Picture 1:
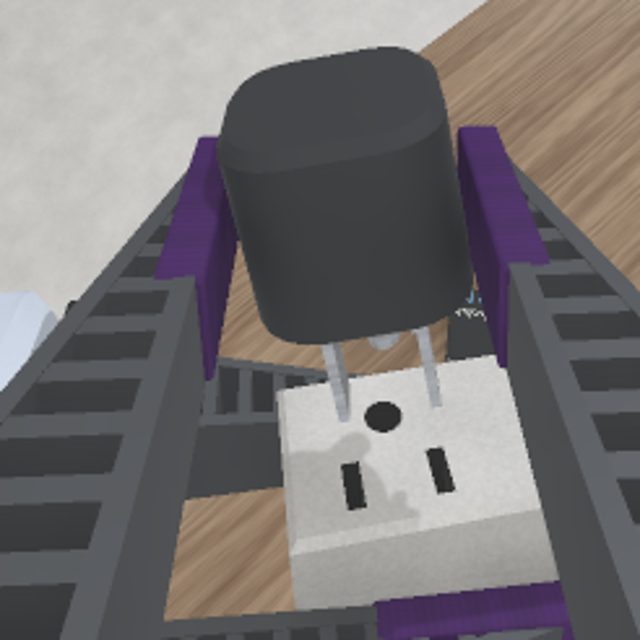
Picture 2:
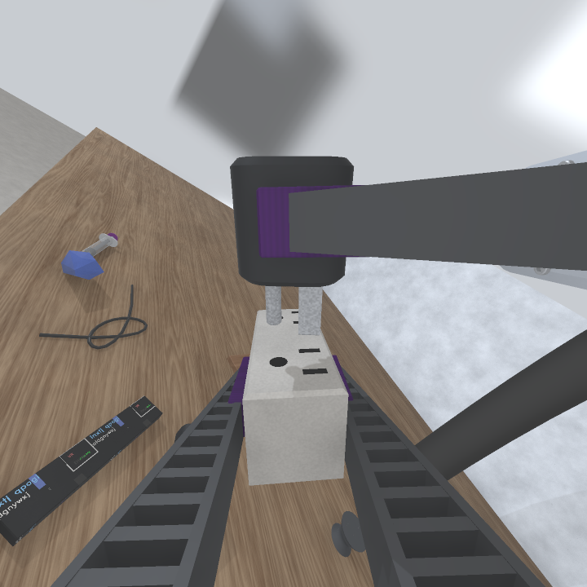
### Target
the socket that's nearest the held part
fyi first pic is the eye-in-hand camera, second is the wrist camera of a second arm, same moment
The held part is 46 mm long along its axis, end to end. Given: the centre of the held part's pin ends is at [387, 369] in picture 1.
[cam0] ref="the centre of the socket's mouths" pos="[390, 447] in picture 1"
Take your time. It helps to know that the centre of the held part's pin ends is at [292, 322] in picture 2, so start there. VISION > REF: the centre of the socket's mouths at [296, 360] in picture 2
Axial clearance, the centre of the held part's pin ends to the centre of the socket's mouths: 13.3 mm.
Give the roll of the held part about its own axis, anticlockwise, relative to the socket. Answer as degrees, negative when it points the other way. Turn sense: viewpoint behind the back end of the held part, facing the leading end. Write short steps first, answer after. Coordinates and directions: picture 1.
Across its leading end, its midline runs from [339, 377] to [435, 362]
Matched to the socket, that would run from [339, 382] to [434, 357]
So it's rolled about 7° clockwise
=> -7
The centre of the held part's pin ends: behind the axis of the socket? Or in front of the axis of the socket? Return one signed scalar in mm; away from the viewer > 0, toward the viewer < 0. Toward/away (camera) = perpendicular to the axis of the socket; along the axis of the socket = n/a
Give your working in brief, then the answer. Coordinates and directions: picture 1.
Picture 1: leading end at [387, 369], socket at [390, 447]
Picture 2: leading end at [292, 322], socket at [296, 360]
Let g be the gap along the axis, d the offset away from picture 1's camera, and s the offset to the right in picture 1
s ≈ 0.3 mm
In picture 1 it looks 9.8 mm out along the axis: 0.68 g + 0.74 d = 9.8
In picture 2 it looks -1.1 mm across the axis (right is positive): -1.0 d + 0.05 s = -1.1
Solving: g = 13.2 mm, d = 1.1 mm
=> 1.1
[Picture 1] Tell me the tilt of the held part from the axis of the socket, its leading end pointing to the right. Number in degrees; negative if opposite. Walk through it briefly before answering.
Leading end at [387, 369]
30 mm back along its center line: [350, 196]
If it were straight, that would be at [375, 190]
The difference has a component of 25.5 px to the left
At about 7.39 px/mm, that's 25.5 / 7.39 = 3.5 mm
Its back end leans asin(3.5 / 30) = 7° that way, so its leading end points to the right
=> 7
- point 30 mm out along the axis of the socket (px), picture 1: [379, 278]
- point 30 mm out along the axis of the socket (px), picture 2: [295, 271]
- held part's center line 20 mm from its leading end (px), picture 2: [292, 261]
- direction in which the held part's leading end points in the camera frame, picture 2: [0.00, 0.92, 0.39]
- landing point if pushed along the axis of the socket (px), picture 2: [293, 360]
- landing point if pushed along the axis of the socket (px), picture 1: [391, 441]
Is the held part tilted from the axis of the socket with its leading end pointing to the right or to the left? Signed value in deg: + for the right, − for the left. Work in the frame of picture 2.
-1
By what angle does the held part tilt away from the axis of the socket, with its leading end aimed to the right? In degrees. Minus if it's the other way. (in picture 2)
-1
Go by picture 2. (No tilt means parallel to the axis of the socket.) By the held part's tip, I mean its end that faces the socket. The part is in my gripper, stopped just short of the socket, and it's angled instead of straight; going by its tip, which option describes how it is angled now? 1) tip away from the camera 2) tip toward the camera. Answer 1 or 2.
1
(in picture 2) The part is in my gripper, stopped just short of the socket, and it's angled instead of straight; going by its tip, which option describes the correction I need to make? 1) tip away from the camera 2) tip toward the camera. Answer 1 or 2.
2
